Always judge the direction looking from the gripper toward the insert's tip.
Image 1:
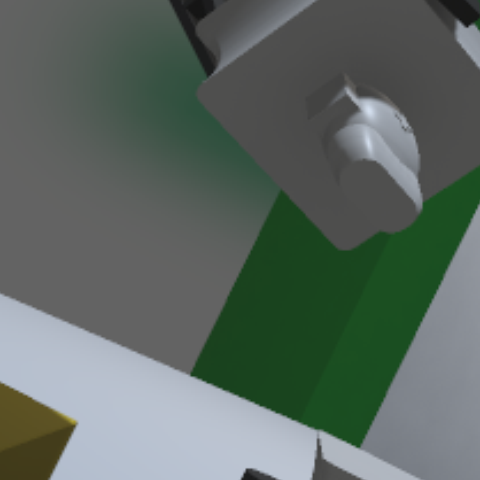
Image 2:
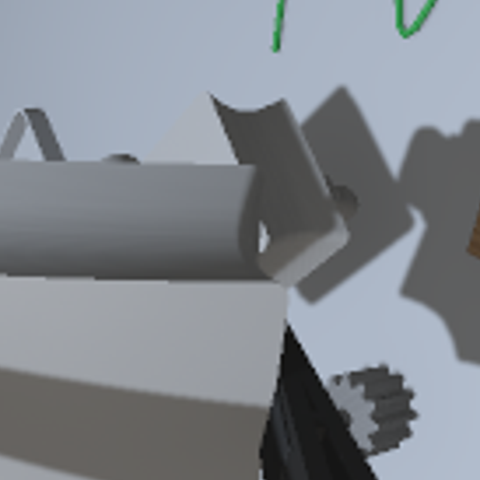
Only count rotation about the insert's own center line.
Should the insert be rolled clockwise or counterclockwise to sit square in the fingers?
clockwise
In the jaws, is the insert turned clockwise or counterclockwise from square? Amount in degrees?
counterclockwise, 4 degrees
